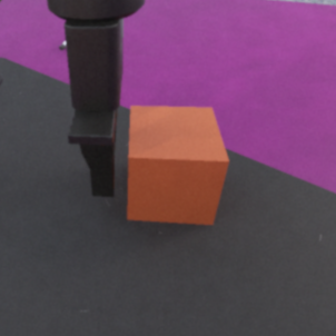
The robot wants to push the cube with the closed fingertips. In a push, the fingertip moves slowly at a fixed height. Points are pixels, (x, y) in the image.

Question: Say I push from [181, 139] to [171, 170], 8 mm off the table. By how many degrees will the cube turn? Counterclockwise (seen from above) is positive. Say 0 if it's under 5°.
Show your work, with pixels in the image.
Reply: In the image, it goes mostly down.
The center of mass is at [170, 162]. Projected to the push's height, it's at [167, 184].
The push's line passes through the center of mass.
Pushing down, through the center of mass, slides it with almost no turn.
Answer: 0
